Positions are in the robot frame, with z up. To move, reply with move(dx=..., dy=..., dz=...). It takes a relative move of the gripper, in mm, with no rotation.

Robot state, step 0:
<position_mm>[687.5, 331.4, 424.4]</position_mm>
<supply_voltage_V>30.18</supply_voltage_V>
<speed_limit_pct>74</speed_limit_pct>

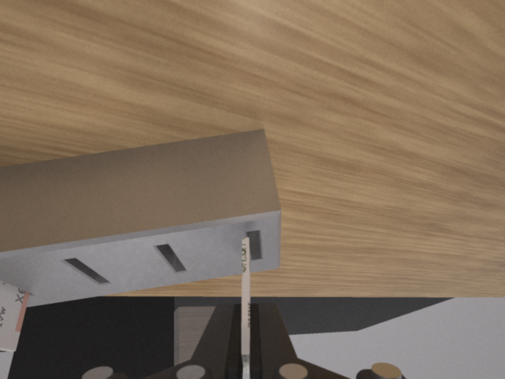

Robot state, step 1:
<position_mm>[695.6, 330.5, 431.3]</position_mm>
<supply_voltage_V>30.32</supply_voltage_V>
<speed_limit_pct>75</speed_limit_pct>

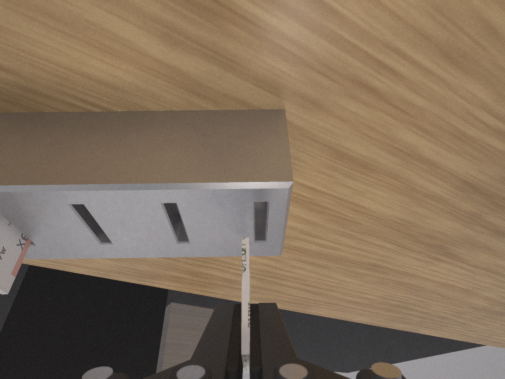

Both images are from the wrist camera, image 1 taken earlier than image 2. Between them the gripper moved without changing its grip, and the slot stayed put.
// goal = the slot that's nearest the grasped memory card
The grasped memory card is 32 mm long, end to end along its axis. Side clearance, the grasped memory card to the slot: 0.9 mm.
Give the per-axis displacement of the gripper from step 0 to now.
[8.1, -0.9, 6.9]
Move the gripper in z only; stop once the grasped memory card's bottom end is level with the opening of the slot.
move(dx=0.0, dy=0.0, dz=-11.5)
